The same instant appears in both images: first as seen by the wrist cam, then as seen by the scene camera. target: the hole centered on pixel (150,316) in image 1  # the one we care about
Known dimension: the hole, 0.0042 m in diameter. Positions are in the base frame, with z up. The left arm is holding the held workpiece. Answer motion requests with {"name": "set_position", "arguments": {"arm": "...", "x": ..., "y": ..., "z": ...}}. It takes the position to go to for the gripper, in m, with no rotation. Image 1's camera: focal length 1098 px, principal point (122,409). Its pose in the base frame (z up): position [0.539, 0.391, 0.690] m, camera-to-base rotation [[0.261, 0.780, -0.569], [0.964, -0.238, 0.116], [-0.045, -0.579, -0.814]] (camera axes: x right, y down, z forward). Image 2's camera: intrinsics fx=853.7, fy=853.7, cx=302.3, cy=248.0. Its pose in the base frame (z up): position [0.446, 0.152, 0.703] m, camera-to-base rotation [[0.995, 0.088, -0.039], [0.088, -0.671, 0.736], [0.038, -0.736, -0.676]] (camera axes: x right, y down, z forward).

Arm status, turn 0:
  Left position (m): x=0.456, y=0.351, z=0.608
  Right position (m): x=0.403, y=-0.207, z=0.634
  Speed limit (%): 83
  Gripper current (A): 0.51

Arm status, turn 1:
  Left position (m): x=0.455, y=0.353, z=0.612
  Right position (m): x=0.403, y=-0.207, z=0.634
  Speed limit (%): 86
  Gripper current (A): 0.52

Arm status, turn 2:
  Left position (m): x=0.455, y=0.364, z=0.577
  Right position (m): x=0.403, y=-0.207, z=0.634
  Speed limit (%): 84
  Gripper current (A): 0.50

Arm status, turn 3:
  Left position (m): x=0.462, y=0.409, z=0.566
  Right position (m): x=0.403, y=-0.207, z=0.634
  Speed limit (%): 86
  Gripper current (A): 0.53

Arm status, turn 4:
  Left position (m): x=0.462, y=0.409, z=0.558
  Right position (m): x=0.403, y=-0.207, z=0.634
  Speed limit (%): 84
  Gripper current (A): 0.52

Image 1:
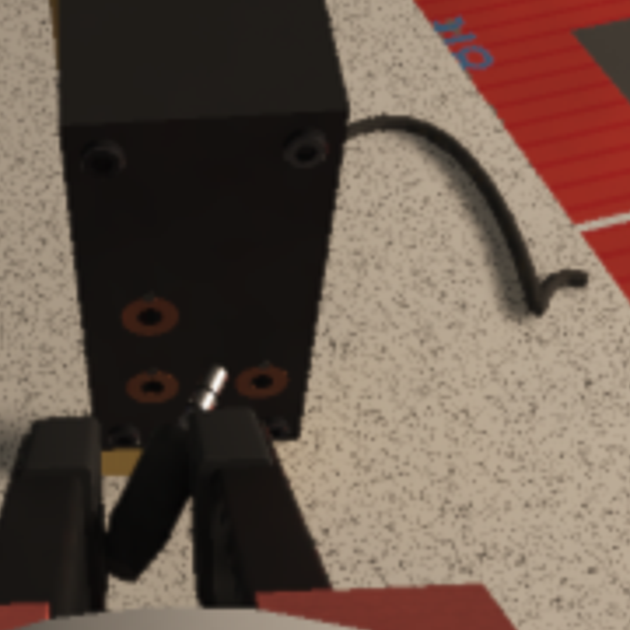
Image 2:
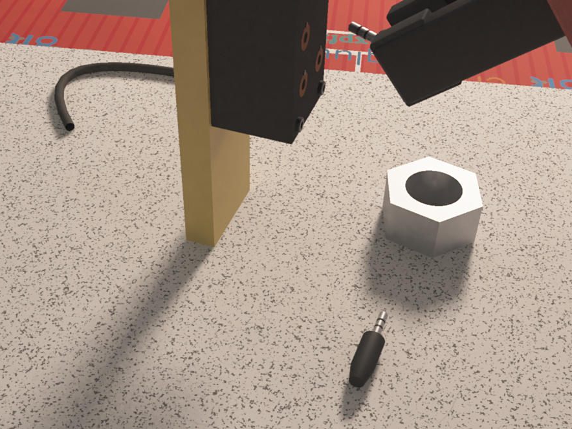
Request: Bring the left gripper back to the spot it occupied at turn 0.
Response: {"name": "set_position", "arguments": {"arm": "left", "x": 0.456, "y": 0.351, "z": 0.608}}
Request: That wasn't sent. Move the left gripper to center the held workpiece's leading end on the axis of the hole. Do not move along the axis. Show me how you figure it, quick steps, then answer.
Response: Now at x=0.462, y=0.409, z=0.558
Move by x=-0.002, y=-0.009, z=-0.002
x: 0.462 - 0.002 = 0.460
y: 0.409 - 0.009 = 0.400
z: 0.558 - 0.002 = 0.556
So: {"name": "set_position", "arguments": {"arm": "left", "x": 0.460, "y": 0.400, "z": 0.556}}
